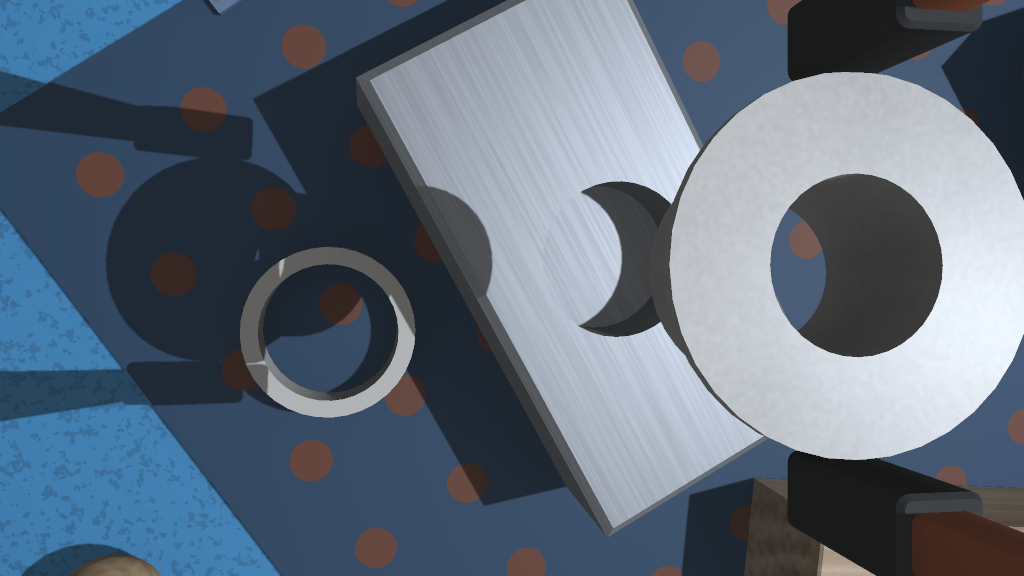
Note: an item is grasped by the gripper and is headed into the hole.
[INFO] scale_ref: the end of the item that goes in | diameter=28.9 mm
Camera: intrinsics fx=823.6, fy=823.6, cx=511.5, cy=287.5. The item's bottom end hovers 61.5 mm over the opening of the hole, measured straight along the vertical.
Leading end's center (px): [758, 272]
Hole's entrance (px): [618, 259]
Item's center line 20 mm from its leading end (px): [839, 266]
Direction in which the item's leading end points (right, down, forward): [-0.13, 0.01, 0.99]
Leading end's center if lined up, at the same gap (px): [763, 275]
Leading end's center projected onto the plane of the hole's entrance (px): [615, 257]
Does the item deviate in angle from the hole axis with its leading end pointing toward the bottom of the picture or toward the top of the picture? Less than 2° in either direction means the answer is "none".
Down
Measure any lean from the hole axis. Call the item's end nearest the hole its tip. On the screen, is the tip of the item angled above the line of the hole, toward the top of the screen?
No
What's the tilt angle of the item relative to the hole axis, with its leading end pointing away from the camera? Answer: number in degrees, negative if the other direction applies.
+3
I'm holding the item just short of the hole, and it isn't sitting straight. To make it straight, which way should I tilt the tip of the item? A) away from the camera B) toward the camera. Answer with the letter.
B
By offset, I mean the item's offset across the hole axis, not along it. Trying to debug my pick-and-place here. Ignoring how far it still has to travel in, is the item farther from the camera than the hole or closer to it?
Closer
